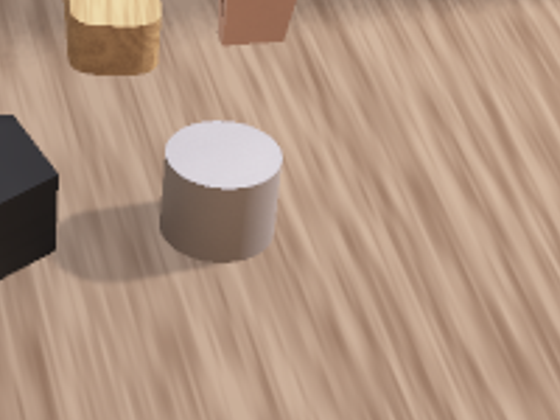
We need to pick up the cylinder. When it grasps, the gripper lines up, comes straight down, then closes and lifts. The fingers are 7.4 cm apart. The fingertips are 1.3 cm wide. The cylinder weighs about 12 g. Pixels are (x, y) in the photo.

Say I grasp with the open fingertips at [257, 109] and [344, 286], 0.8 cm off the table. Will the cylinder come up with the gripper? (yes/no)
no
